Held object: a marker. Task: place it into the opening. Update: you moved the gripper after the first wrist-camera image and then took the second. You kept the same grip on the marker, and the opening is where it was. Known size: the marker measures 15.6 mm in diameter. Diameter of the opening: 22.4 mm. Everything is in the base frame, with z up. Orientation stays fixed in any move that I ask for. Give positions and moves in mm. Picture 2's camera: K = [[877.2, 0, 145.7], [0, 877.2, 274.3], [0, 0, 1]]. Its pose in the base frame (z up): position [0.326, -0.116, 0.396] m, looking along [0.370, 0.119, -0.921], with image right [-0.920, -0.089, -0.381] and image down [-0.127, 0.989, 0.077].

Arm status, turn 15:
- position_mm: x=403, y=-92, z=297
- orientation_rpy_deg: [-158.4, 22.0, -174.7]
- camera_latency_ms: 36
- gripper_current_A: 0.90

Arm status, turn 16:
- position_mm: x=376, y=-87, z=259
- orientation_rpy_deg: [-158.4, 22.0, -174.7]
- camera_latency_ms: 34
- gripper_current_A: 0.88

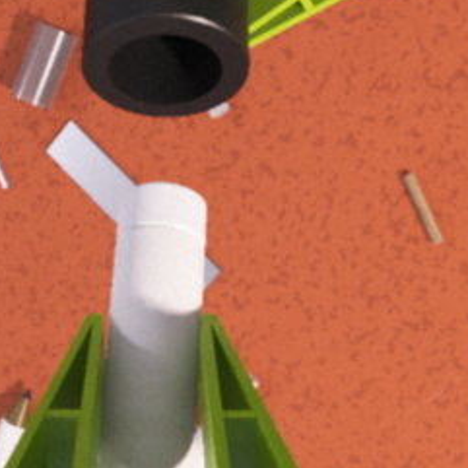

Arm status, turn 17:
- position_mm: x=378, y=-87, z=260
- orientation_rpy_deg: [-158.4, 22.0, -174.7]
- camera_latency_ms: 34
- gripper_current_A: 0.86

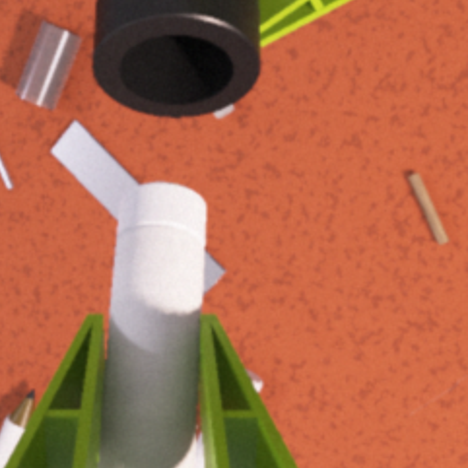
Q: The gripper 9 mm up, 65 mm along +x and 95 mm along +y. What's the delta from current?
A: x=65, y=95, z=9

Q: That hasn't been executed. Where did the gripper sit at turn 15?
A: x=403, y=-92, z=297

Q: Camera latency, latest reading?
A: 34 ms
